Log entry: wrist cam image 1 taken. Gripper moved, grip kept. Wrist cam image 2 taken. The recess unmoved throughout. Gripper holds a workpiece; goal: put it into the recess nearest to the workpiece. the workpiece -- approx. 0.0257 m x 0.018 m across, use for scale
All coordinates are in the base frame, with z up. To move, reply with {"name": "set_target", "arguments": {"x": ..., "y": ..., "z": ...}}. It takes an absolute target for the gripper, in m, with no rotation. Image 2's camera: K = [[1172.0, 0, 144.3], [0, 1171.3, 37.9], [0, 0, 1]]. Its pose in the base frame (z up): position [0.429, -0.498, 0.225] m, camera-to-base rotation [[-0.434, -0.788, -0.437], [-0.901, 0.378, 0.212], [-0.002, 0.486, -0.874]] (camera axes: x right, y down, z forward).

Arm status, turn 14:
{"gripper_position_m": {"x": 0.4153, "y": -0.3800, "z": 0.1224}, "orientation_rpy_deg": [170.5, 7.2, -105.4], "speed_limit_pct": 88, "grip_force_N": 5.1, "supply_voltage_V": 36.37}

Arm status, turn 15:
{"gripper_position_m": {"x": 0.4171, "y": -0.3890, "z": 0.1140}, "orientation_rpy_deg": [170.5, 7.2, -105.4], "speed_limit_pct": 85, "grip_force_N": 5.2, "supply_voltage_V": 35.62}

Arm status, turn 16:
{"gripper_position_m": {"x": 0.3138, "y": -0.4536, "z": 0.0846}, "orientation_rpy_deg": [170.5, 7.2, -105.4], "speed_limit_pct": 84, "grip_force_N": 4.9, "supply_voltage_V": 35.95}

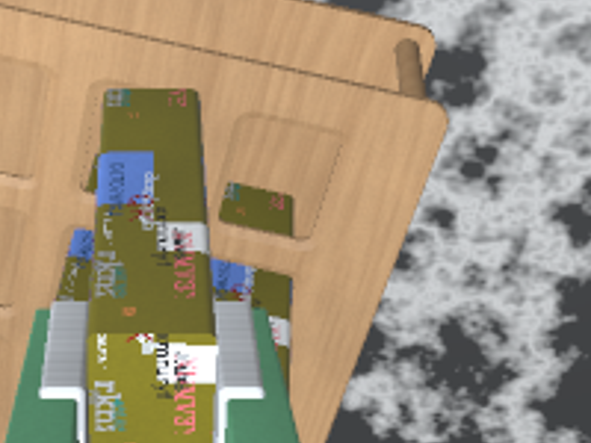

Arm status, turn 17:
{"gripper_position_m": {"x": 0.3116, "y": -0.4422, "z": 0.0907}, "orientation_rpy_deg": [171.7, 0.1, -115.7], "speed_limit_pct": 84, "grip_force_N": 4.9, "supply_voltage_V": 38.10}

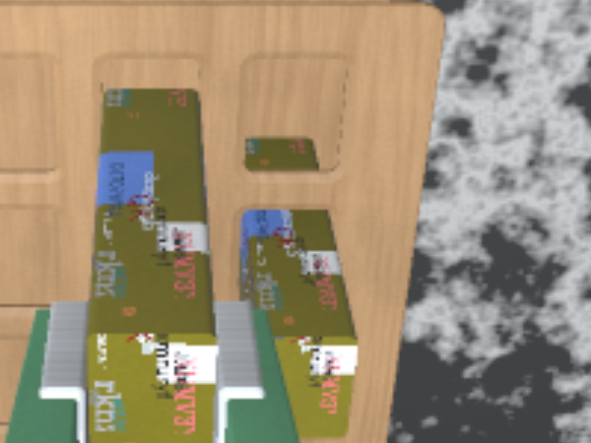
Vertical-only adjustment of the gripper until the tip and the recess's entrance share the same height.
{"name": "set_target", "arguments": {"x": 0.3116, "y": -0.4422, "z": 0.0809}}
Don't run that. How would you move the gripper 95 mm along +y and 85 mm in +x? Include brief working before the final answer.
Now at {"x": 0.3116, "y": -0.4422, "z": 0.0907}
Move by {"x": 0.0850, "y": 0.0950, "z": 0.0000}
x: 0.3116 + 0.0850 = 0.3966
y: -0.4422 + 0.0950 = -0.3472
z: 0.0907 + 0.0000 = 0.0907
Final answer: {"name": "set_target", "arguments": {"x": 0.3966, "y": -0.3472, "z": 0.0907}}
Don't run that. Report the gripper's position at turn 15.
{"x": 0.4171, "y": -0.3890, "z": 0.1140}
